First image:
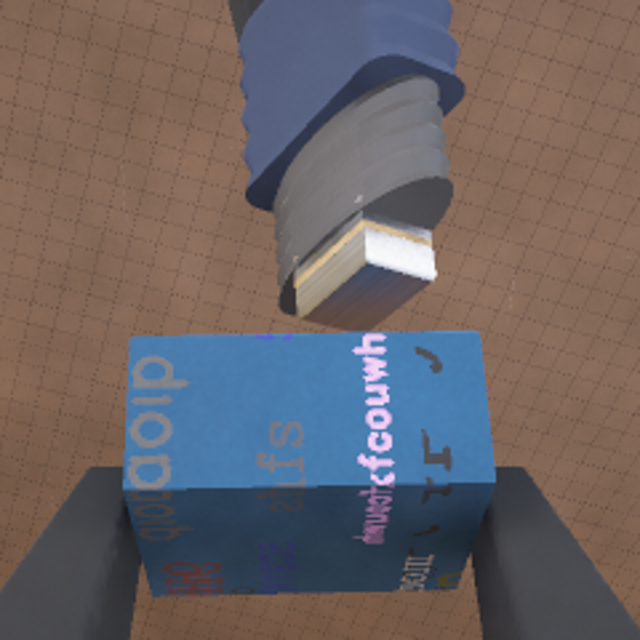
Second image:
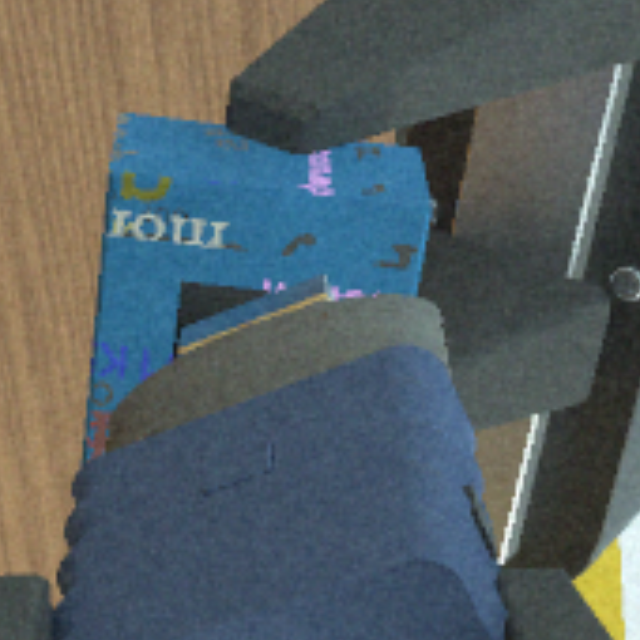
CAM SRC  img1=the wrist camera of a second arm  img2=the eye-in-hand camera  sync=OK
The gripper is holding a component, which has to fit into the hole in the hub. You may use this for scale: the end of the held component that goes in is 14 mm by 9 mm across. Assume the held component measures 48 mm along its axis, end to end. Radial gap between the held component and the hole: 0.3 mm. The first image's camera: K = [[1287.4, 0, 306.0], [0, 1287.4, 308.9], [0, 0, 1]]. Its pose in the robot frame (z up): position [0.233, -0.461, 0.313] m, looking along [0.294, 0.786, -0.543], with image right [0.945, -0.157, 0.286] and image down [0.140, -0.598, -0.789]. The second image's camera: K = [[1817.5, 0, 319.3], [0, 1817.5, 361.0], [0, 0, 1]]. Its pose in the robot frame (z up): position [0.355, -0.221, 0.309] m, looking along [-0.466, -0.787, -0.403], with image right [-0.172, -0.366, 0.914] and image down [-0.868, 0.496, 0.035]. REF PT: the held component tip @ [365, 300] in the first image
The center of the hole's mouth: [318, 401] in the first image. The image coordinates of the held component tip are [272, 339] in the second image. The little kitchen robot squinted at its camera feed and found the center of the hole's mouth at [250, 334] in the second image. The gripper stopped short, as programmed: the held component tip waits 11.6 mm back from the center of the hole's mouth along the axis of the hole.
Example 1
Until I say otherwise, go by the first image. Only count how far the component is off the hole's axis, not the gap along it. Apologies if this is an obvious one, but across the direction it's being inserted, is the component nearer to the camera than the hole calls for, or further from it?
nearer

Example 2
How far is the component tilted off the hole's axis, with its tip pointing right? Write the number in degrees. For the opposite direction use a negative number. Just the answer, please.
2

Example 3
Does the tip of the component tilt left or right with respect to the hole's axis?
Right

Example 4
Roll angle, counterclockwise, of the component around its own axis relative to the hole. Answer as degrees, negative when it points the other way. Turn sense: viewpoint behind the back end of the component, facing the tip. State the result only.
31
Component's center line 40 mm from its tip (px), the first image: [337, 27]
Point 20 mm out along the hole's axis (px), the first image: [312, 243]
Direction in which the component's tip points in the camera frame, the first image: [0.06, 0.86, -0.50]
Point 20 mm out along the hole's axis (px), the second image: [249, 438]
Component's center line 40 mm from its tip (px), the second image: [273, 613]
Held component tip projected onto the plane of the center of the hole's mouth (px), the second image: [271, 284]
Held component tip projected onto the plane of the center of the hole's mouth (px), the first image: [371, 394]
